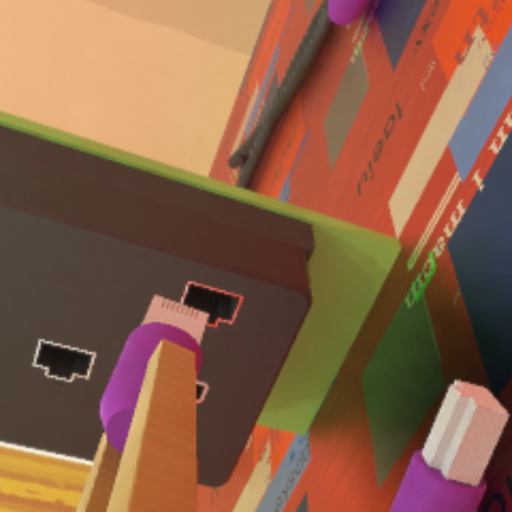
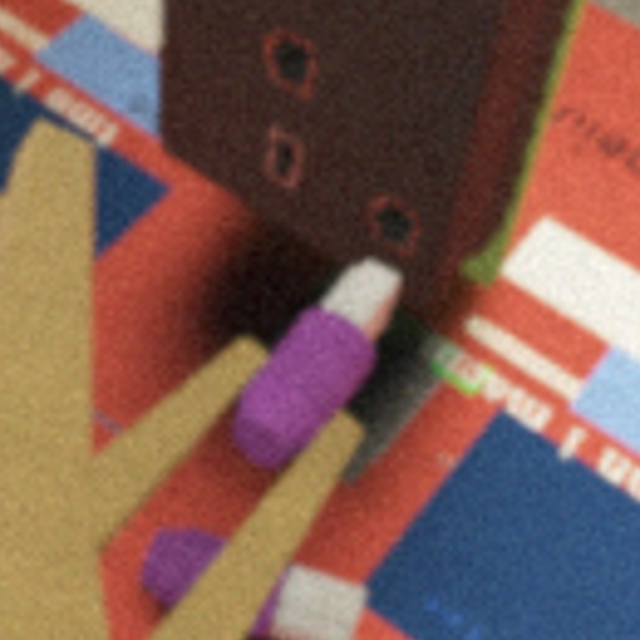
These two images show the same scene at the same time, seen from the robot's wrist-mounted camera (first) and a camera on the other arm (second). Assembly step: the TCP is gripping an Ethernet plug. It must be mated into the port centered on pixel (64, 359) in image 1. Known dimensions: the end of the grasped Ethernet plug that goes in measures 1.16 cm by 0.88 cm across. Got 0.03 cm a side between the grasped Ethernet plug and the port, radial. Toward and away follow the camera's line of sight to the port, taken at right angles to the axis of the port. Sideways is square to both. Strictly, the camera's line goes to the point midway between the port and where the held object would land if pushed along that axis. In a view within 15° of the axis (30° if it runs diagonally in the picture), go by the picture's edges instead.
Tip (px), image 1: (177, 316)
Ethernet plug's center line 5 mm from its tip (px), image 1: (173, 328)
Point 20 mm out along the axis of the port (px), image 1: (51, 414)
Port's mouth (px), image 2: (293, 63)
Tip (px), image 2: (378, 289)
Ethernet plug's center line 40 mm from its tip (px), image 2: (262, 437)
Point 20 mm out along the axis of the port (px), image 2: (228, 128)
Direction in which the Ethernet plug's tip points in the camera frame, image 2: [0.48, -0.53, 0.70]
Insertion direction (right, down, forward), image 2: [0.56, -0.60, 0.57]
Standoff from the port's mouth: 20.4 mm
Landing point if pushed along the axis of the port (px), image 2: (438, 217)
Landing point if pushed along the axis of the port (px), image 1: (181, 264)
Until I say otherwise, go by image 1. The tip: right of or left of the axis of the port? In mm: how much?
Right, 22.6 mm
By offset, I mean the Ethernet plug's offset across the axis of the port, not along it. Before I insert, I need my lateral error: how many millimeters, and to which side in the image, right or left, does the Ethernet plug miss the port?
22.6 mm, right
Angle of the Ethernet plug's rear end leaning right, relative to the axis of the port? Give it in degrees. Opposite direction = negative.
-8
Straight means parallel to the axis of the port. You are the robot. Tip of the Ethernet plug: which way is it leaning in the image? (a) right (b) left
a
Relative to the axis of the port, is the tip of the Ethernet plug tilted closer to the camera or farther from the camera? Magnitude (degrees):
Farther, 5 degrees
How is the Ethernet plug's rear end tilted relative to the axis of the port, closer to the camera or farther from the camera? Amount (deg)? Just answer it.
Closer, 5 degrees
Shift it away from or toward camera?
Away
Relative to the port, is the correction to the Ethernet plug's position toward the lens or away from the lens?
Away from the lens
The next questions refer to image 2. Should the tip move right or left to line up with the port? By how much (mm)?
Left, 39.1 mm
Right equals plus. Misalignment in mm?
39.1 mm
